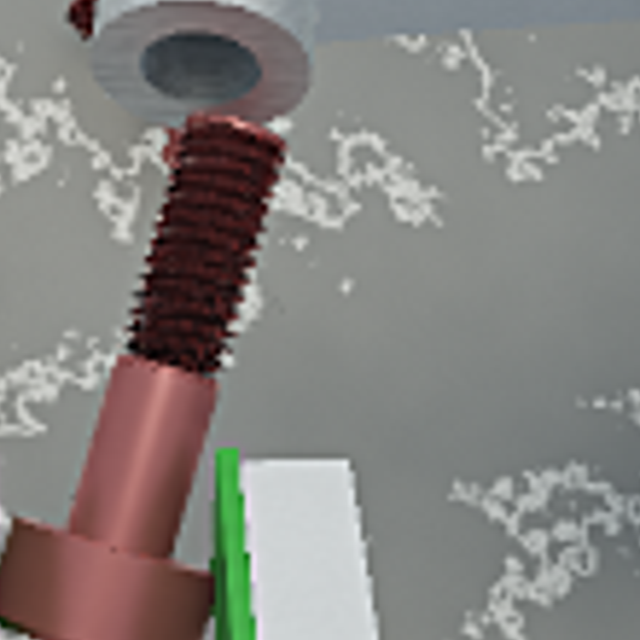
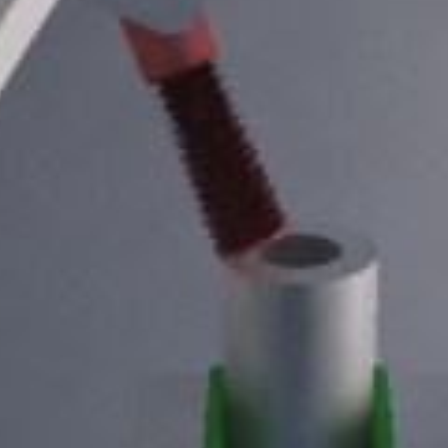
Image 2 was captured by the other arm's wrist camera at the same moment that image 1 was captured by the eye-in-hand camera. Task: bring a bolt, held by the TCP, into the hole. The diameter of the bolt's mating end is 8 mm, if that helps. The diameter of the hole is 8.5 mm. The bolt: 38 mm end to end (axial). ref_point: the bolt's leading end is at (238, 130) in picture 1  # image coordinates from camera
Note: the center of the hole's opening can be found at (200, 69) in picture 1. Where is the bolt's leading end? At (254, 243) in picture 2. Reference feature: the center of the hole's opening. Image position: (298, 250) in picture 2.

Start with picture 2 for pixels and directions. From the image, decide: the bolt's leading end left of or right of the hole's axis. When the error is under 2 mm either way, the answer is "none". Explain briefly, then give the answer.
Tip at (254, 243), hole at (298, 250)
Gap along the axis ≈ 2.0 mm
Pushed straight in, it lands at (254, 262)
Its miss has a component of 44.2 px left
Scale that way ≈ 10.29 px/mm
Offset = 44.2 / 10.29 = 4.3 mm
=> Left
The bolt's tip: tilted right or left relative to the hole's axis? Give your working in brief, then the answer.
Tip at (254, 243)
20 mm back along its center line: (174, 48)
If it were straight, that would be at (251, 37)
The difference has a component of 79.5 px left
At about 10.96 px/mm, that's 79.5 / 10.96 = 7.3 mm
Its tail end leans asin(7.3 / 20) = 21° that way, so its tip points right
=> Right
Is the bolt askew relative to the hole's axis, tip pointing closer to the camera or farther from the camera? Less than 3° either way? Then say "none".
Closer
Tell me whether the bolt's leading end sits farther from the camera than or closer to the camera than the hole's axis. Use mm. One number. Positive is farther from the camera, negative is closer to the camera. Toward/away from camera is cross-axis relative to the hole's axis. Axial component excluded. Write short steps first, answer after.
Picture 2: tip at (254, 243), hole at (298, 250)
Picture 1: tip at (238, 130), hole at (200, 69)
Let g be the gap along the axis, d the offset away from picture 2's camera, and s the offset to the right in picture 2
s ≈ -4.3 mm
In picture 2 it looks 0.7 mm out along the axis: 0.92 g + 0.39 d + 0.01 s = 0.7
In picture 1 it looks 3.1 mm across the axis (right is positive): -1.0 d - 0.06 s = 3.1
Solving: g = 2.0 mm, d = -2.8 mm
=> -2.8
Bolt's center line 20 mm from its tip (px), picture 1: (159, 400)
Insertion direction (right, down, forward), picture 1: [0.11, -0.88, 0.45]
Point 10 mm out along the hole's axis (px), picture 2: (298, 153)
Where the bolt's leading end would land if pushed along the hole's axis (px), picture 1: (240, 107)
